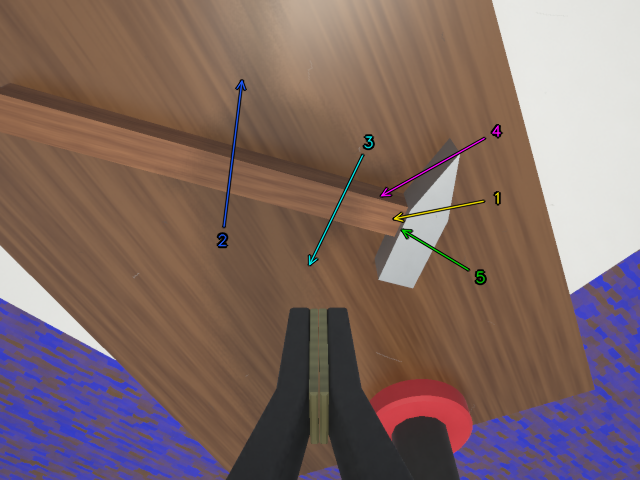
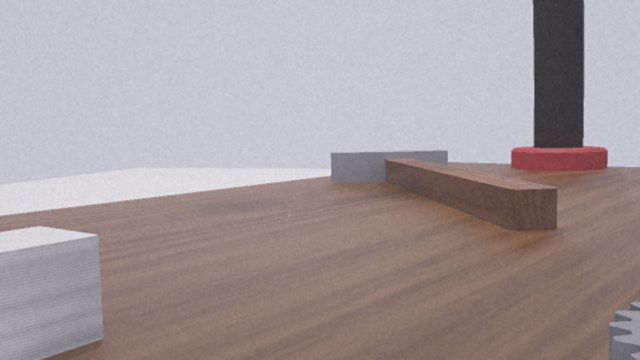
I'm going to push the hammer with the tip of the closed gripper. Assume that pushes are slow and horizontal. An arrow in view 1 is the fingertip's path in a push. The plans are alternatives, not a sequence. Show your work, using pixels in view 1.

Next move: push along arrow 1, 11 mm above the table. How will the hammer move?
Center of mass: [388, 218]
Path: [483, 201] to [394, 218]
Looking along the push, its line passes 2 mm left of the center of mass.
That leaves almost no lever to turn it.
Answer: It slides along with almost no turn.

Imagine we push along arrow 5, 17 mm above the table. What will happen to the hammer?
Center of mass: [388, 218]
Path: [468, 269] to [402, 230]
The line of the push goes through the center of mass.
That leaves almost no lever to turn it.
Answer: It slides along with almost no turn.
